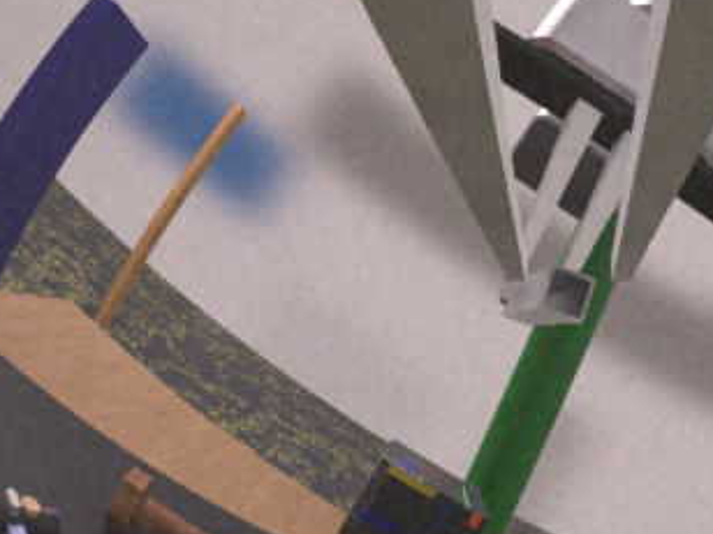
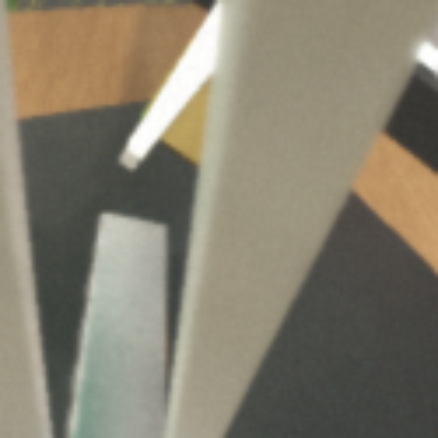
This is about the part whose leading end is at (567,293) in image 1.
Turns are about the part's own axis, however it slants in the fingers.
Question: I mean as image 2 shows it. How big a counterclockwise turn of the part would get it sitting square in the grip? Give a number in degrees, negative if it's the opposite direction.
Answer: 11
